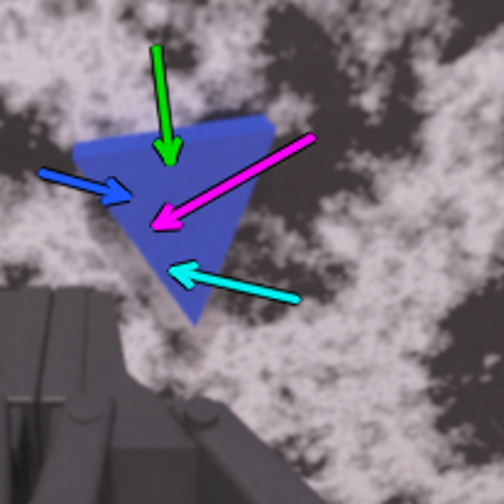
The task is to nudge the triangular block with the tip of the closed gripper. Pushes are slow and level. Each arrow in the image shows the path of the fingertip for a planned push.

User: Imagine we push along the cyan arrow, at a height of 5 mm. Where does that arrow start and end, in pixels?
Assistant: From (296, 299) to (173, 270)

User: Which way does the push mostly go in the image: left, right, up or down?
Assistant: left

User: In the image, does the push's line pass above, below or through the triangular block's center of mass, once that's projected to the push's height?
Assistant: Below it

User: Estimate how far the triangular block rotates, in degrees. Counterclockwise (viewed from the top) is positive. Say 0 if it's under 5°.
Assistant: -31
